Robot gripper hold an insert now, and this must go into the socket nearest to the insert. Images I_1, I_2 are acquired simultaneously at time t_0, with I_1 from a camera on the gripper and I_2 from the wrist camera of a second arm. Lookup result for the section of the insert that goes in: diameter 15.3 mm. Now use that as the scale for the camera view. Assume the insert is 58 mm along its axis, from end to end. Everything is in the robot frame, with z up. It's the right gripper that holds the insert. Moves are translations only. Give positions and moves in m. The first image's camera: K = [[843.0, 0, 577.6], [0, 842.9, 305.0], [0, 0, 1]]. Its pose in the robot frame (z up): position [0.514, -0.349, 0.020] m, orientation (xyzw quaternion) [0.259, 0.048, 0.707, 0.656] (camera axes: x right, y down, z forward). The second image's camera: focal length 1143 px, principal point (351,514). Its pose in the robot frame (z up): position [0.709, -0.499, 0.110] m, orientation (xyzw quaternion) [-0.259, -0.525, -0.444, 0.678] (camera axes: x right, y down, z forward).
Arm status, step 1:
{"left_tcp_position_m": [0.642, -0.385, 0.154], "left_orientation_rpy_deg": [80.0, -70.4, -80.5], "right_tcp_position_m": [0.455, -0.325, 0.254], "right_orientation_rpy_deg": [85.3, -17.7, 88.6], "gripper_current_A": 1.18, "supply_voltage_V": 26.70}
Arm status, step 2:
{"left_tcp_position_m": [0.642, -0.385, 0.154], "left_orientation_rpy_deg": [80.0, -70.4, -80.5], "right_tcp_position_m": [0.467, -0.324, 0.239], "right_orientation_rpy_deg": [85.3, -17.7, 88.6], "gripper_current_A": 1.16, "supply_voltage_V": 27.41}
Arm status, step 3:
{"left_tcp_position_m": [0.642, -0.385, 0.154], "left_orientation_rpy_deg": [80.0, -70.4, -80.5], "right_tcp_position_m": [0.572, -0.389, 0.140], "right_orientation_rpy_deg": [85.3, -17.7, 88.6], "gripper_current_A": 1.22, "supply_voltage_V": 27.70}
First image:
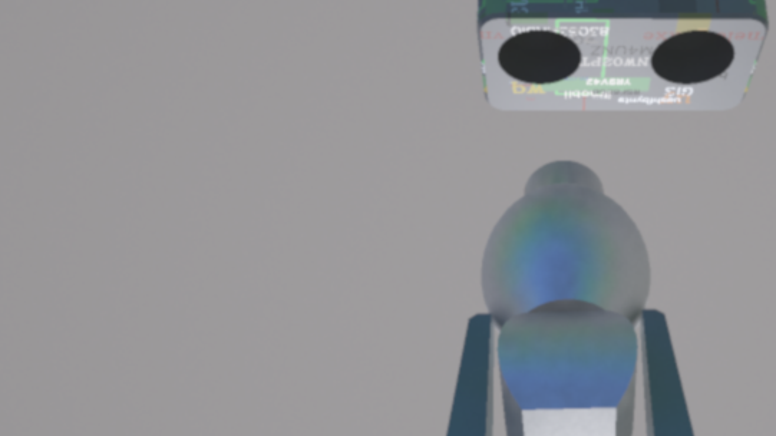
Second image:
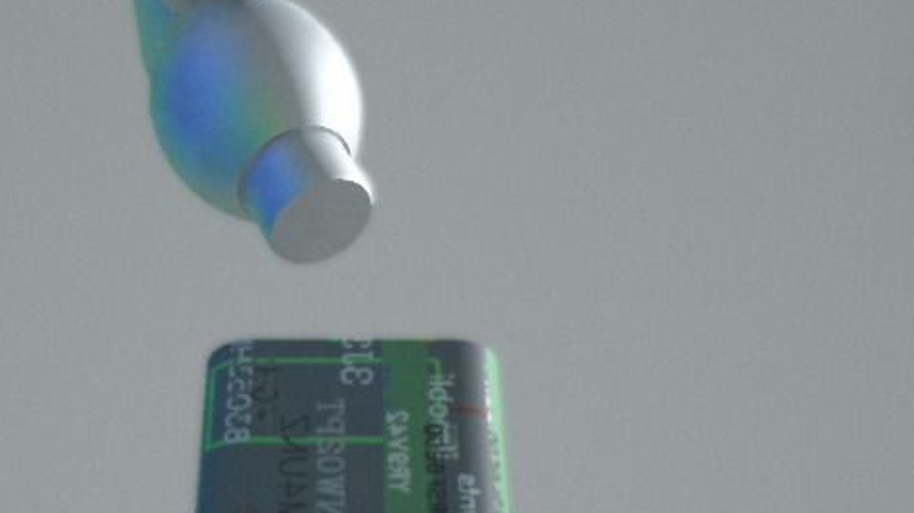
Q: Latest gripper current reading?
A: 1.22 A
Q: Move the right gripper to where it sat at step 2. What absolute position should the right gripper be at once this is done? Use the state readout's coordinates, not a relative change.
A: [0.467, -0.324, 0.239]
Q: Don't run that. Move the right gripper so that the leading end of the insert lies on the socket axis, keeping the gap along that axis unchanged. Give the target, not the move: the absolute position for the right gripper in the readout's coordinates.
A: [0.572, -0.393, 0.139]
